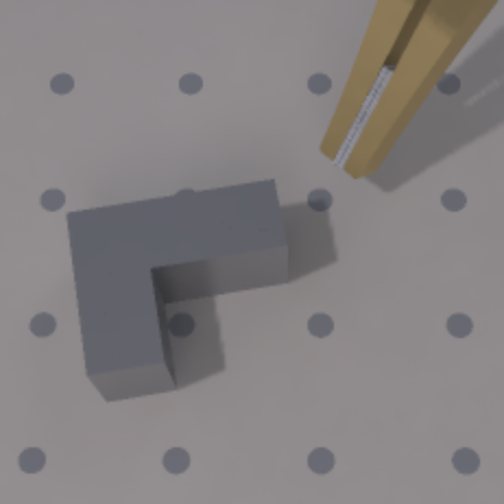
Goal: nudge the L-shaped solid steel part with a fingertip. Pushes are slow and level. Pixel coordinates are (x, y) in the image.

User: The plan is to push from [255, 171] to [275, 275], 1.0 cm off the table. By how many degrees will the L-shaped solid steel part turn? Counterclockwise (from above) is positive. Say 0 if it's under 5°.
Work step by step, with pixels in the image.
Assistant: In the image, it goes mostly down.
The center of mass is at [165, 277]. Projected to the push's height, it's at [167, 283].
The push's line passes right of the center of mass.
Pushing down, right of the center of mass, turns it clockwise.
Answer: -33
